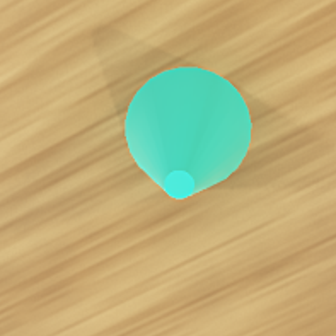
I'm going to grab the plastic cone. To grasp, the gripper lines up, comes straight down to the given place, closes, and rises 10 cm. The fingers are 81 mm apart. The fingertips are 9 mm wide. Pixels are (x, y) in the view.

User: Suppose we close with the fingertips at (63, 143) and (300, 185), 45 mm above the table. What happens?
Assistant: It's held firmly, and lifts cleanly.
